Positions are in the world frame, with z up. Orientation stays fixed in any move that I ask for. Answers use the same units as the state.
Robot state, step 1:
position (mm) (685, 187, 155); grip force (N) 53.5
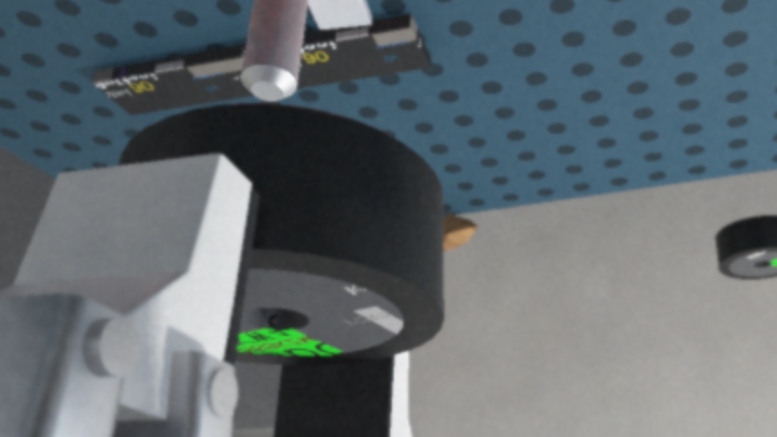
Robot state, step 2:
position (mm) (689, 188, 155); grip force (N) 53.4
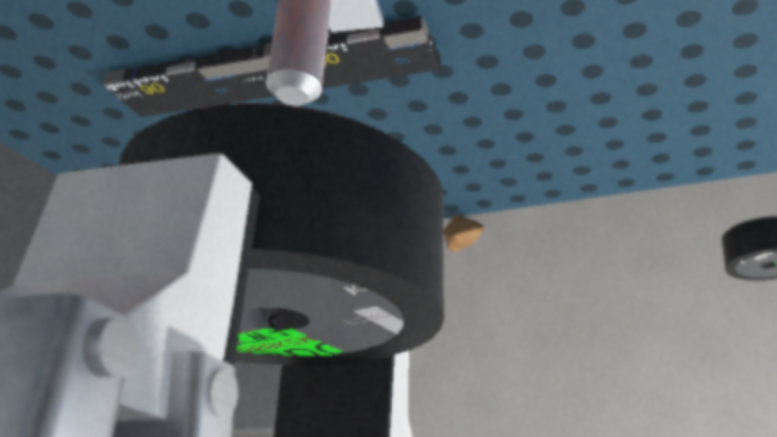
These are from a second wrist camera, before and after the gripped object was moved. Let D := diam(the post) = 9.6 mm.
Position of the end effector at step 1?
(685, 187, 155)
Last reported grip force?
53.4 N
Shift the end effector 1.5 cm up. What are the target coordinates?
(689, 188, 170)
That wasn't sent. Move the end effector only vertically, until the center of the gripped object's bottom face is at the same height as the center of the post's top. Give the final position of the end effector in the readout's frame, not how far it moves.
(689, 188, 132)
